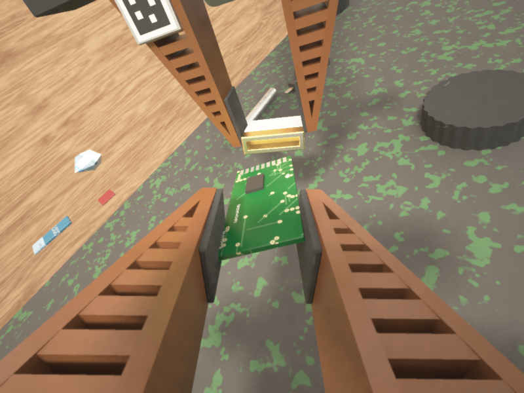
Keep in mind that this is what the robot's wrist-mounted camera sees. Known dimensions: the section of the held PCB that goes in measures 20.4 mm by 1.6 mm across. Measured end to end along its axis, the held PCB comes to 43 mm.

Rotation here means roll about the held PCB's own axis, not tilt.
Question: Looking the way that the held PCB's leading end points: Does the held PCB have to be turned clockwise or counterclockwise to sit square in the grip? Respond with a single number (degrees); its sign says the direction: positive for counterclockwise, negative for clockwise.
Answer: -19.6

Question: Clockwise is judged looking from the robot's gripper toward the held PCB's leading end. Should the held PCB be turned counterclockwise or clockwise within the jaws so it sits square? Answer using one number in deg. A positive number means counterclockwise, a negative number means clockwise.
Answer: -19.6

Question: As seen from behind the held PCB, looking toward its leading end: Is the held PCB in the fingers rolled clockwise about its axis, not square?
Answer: No

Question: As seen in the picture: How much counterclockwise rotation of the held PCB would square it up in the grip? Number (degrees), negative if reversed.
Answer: -19.6
